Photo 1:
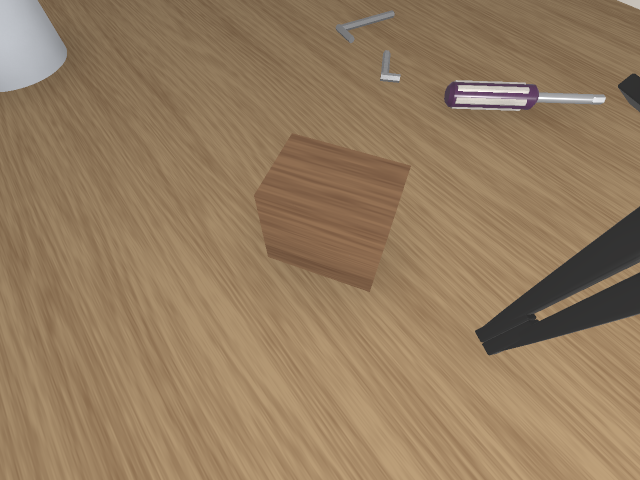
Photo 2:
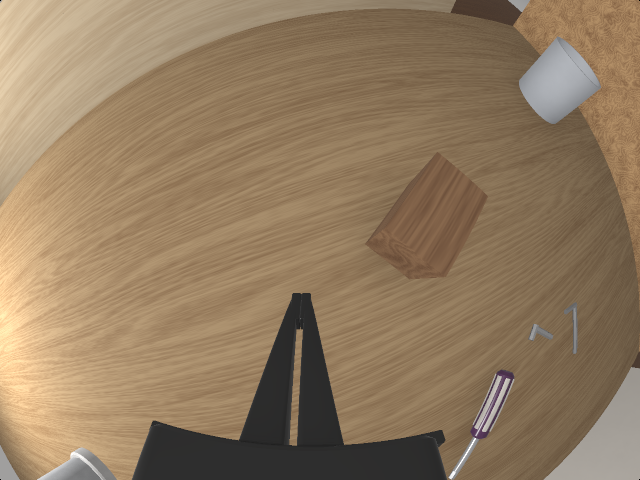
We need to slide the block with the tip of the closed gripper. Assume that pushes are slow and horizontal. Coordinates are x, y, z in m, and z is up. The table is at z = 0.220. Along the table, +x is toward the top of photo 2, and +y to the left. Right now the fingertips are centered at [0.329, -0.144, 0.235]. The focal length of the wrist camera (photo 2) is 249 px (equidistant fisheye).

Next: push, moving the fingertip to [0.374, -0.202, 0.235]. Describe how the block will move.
It slides, and turns clockwise by about 10° (seen from above).

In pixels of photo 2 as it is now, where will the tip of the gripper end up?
[383, 234]

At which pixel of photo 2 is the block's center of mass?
[424, 221]

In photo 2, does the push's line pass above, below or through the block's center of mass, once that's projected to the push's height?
Above it
